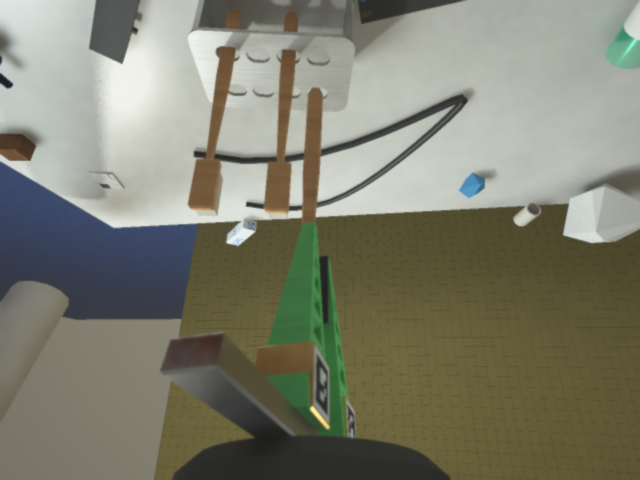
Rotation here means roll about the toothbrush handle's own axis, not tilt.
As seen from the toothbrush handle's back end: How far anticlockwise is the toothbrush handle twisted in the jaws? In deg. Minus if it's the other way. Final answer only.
-19.0
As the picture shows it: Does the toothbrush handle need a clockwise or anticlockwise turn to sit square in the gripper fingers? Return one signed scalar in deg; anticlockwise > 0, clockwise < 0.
19.0
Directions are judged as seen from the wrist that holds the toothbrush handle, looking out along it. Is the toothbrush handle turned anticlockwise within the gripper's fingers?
no
